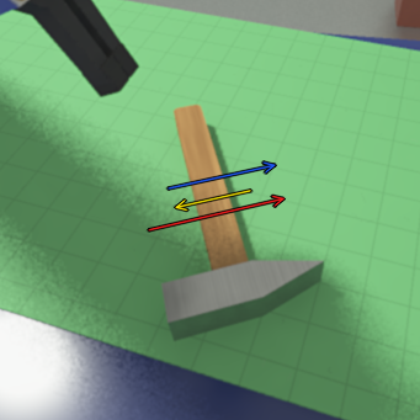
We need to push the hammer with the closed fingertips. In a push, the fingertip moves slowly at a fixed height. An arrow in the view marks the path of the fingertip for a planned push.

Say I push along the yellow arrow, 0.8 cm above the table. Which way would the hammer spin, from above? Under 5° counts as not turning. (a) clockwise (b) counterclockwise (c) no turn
b
